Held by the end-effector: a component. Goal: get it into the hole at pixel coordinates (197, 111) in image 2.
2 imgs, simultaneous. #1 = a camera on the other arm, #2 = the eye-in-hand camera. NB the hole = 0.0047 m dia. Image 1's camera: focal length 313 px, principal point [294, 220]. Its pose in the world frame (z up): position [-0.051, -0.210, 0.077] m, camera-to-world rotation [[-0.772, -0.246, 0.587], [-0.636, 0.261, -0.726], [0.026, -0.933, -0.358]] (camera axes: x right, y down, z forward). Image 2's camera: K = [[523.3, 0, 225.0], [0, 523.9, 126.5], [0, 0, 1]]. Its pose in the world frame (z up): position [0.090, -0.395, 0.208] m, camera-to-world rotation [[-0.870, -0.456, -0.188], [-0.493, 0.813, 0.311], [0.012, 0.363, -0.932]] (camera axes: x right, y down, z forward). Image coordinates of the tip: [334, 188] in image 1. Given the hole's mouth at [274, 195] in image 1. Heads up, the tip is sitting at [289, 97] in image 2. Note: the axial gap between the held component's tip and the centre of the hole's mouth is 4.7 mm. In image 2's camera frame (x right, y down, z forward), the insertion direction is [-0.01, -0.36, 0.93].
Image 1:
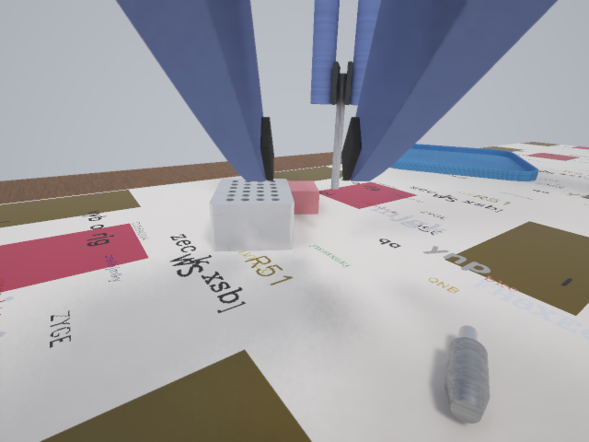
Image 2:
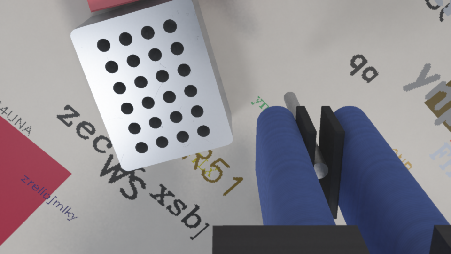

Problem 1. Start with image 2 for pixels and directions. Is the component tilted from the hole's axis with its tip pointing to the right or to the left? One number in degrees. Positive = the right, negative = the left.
0
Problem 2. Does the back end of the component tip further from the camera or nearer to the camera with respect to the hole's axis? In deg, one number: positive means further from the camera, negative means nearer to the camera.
0
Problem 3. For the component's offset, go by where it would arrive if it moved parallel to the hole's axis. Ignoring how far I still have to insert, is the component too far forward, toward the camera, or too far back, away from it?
It's too far forward.
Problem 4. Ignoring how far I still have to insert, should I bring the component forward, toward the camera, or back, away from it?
I should bring it back.
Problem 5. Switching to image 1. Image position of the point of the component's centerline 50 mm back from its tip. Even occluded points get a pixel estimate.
[341, 92]
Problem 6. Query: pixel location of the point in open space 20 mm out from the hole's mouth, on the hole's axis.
[274, 159]
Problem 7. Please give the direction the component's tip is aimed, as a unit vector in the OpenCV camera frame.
[-0.03, 0.93, 0.36]
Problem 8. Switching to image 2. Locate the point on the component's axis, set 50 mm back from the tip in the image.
[313, 156]
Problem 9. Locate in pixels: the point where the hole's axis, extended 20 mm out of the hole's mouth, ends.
[194, 131]
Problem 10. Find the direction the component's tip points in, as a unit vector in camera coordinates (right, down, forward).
[-0.01, -0.36, 0.93]
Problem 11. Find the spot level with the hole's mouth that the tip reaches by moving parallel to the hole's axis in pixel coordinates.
[288, 93]
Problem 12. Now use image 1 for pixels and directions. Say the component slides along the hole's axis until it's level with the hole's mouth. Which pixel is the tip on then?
[334, 196]
